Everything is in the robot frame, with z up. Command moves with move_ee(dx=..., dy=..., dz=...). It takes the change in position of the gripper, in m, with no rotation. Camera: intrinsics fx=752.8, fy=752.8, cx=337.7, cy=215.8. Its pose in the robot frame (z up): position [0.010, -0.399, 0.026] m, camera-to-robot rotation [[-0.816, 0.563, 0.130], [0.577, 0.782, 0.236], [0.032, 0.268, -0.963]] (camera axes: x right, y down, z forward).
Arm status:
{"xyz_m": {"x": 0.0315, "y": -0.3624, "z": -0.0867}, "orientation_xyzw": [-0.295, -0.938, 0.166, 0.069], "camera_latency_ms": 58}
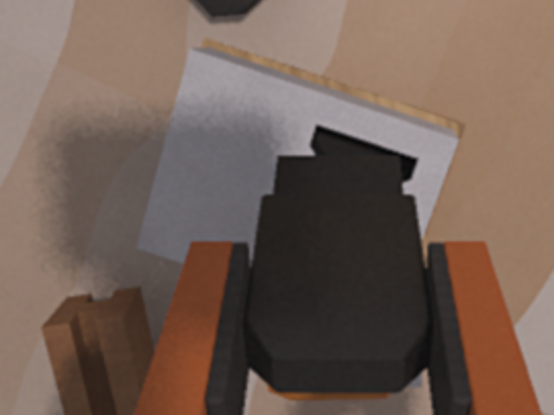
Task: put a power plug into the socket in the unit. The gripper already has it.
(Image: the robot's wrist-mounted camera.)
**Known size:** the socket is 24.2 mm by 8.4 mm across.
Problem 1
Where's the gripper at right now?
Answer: {"x": 0.0315, "y": -0.3624, "z": -0.0867}

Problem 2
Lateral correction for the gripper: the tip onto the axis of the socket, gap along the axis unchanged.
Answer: move_ee(dx=-0.0024, dy=0.0030, dz=0.0004)

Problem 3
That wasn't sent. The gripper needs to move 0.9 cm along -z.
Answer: move_ee(dx=0.0000, dy=0.0000, dz=-0.0090)
